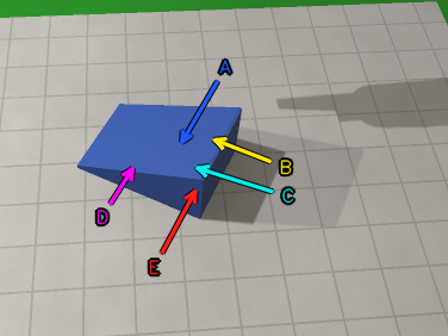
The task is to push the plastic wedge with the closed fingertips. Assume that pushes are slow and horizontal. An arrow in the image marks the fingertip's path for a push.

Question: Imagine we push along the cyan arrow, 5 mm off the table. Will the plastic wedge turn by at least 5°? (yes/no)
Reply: no
